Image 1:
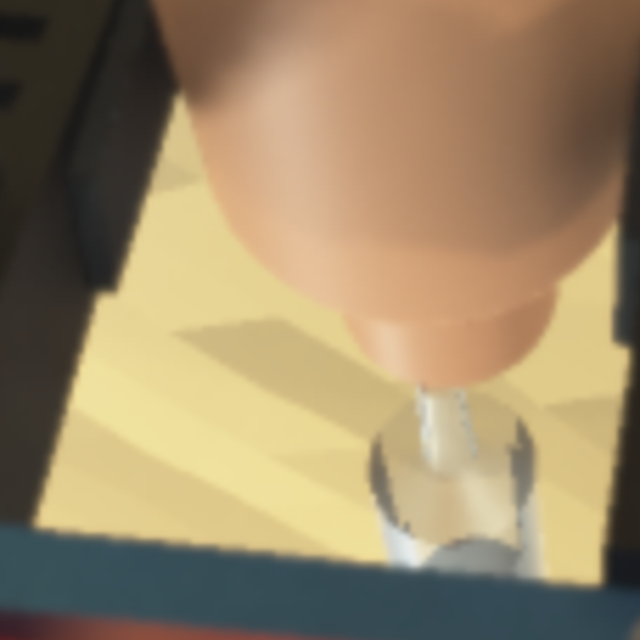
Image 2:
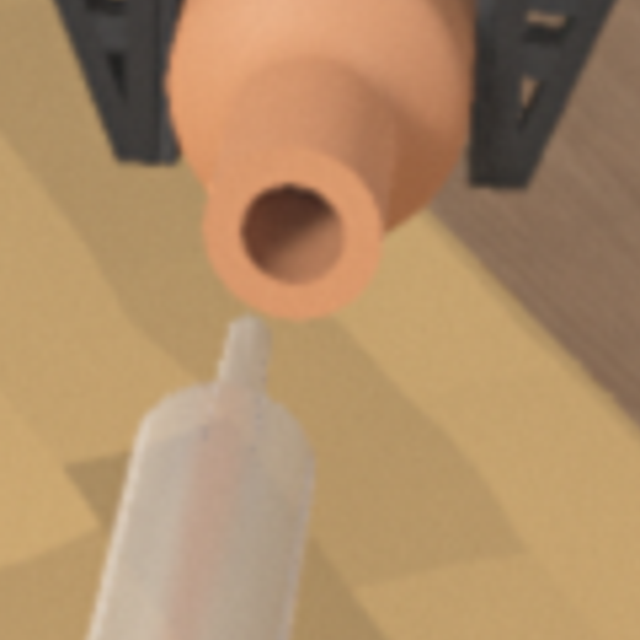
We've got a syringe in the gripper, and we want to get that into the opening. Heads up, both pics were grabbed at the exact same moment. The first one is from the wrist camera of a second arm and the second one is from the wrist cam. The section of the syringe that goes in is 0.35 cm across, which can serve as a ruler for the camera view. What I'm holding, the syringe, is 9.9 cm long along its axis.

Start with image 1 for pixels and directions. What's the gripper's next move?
Shift the syringe 1.5 mm right. Then guide it straight in.
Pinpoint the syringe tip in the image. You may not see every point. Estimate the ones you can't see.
(437, 375)
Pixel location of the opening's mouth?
(449, 287)
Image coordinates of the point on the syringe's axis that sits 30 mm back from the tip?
(464, 538)
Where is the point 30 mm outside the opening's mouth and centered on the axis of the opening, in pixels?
(475, 473)
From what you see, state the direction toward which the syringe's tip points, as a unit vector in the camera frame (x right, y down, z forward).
[0.02, -0.45, -0.90]
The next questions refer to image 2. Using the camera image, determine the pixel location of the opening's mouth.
(292, 234)
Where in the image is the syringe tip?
(250, 335)
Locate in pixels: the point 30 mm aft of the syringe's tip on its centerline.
(197, 602)
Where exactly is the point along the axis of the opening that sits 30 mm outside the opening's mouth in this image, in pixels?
(246, 475)
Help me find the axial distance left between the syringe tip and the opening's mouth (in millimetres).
13.5 mm
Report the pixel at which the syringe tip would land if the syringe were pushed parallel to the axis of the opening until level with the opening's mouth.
(271, 233)
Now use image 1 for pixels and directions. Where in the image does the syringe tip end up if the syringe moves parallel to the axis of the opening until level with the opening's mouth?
(423, 284)
